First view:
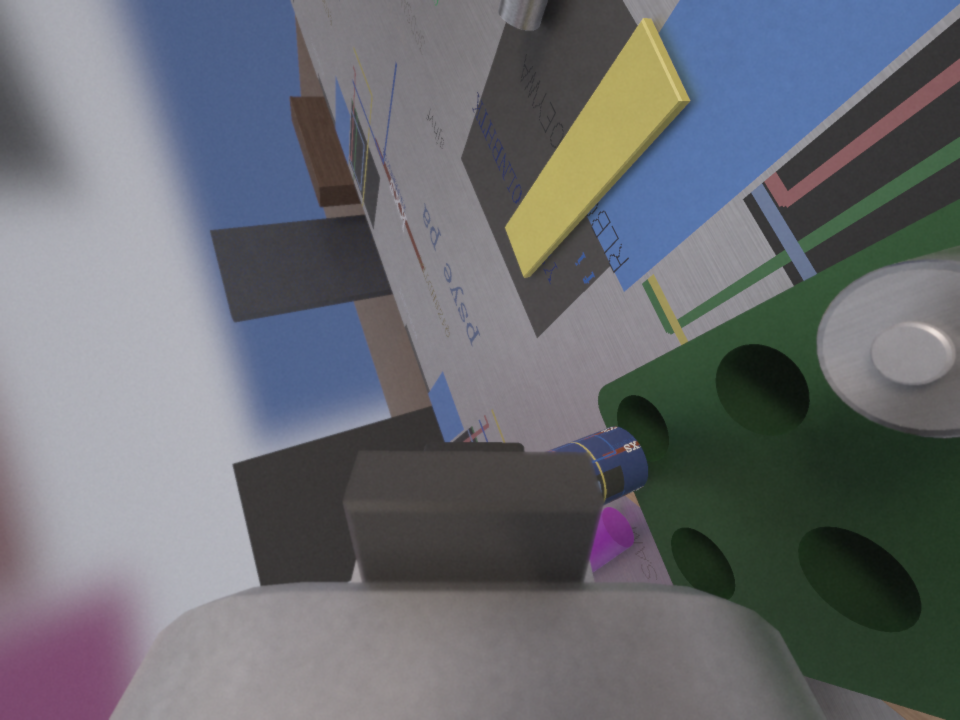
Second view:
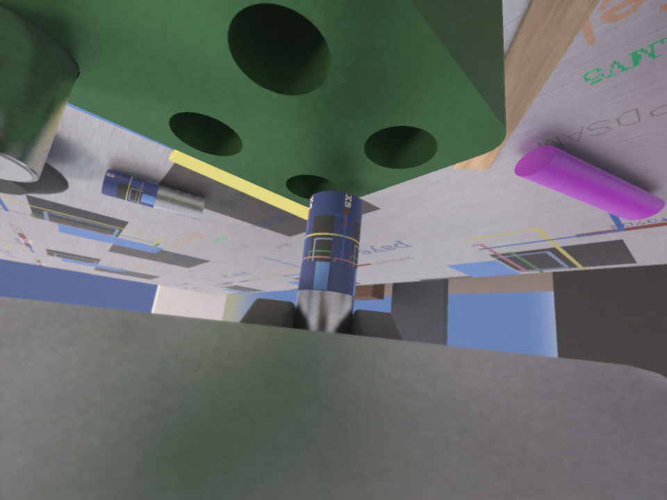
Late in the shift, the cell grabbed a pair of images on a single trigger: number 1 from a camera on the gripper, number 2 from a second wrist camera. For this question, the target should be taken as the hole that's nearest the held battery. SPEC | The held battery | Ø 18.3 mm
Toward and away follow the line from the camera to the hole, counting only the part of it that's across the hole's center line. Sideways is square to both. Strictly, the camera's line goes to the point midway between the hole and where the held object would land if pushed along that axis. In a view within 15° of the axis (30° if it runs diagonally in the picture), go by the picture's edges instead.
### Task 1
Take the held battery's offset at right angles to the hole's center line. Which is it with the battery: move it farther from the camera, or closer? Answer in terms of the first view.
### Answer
Move it closer to the camera, 6.9 mm.
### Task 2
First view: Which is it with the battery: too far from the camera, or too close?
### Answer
Too far from the camera, 6.9 mm.
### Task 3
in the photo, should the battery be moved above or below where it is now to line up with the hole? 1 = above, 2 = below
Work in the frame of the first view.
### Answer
1
